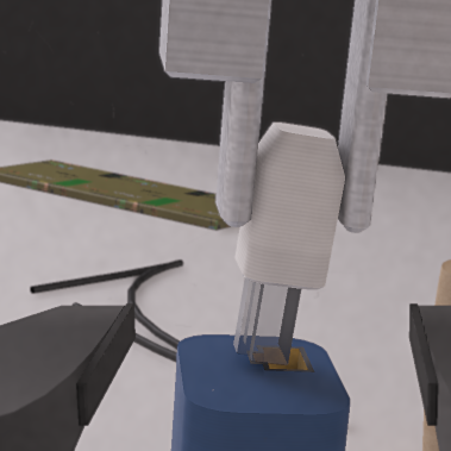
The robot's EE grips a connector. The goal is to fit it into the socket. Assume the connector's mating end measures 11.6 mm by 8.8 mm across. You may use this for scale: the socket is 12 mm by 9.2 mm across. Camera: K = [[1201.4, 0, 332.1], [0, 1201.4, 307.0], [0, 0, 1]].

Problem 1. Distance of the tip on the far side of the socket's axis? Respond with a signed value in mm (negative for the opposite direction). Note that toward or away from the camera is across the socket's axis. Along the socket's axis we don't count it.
-4
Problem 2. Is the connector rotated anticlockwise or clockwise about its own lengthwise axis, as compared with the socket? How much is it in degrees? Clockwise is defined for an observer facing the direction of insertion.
Anticlockwise, 2 degrees
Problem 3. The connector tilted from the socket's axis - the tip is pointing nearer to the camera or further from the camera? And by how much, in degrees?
Nearer, 1 degree
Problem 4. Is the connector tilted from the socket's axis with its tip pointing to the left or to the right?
Left
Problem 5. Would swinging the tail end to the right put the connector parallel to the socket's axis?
No
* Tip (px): (264, 353)
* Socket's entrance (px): (284, 358)
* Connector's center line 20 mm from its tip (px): (283, 246)
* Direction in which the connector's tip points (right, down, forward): [-0.18, 0.95, 0.26]
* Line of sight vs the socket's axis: 71 degrees
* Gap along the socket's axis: 2 mm
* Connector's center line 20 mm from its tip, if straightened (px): (273, 245)
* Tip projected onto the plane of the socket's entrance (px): (264, 363)
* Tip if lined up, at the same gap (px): (285, 348)
